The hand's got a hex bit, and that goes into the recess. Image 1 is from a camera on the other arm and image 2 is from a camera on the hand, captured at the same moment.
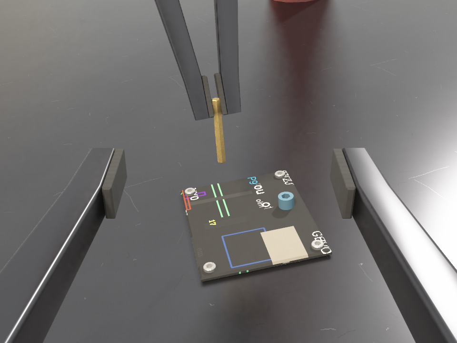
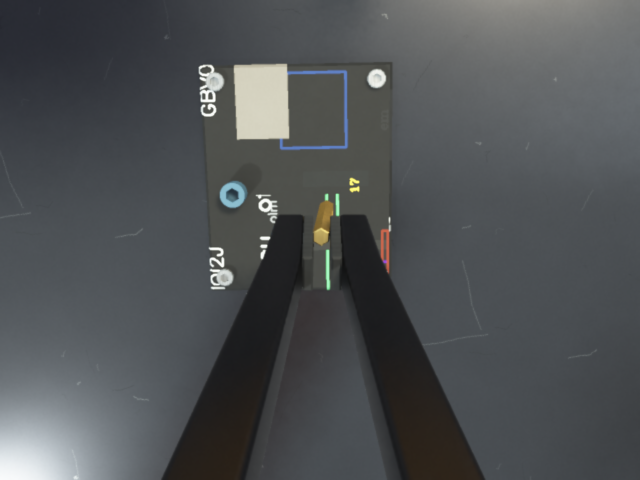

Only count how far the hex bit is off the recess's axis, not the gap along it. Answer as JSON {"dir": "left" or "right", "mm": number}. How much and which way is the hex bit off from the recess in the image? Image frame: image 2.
{"dir": "right", "mm": 33}

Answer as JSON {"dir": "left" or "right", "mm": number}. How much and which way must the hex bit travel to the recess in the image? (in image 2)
{"dir": "left", "mm": 33}

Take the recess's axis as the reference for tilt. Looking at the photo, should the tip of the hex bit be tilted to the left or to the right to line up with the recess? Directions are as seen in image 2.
To the left.

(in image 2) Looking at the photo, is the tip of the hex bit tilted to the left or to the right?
To the right.

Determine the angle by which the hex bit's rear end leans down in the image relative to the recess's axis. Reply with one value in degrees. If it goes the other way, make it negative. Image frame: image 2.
3.5

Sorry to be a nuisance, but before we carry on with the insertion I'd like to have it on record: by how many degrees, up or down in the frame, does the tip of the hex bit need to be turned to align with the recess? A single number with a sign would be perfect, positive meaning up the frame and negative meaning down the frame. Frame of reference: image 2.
-3.5°
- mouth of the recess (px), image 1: (285, 196)
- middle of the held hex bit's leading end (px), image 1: (221, 161)
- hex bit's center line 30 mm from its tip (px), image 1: (216, 107)
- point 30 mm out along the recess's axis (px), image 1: (283, 148)
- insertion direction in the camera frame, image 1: [0.10, 0.84, 0.53]
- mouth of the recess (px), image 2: (232, 195)
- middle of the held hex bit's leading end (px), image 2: (326, 207)
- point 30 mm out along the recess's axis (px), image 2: (215, 208)
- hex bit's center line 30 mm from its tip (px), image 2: (321, 232)
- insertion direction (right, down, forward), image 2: [0.02, -0.20, 0.98]
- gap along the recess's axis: 29 mm
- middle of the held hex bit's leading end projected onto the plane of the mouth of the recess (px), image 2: (327, 194)
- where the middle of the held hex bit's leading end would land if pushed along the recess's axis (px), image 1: (227, 207)

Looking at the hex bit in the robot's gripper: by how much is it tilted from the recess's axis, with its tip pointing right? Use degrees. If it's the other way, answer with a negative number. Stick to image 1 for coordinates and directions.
-1.0
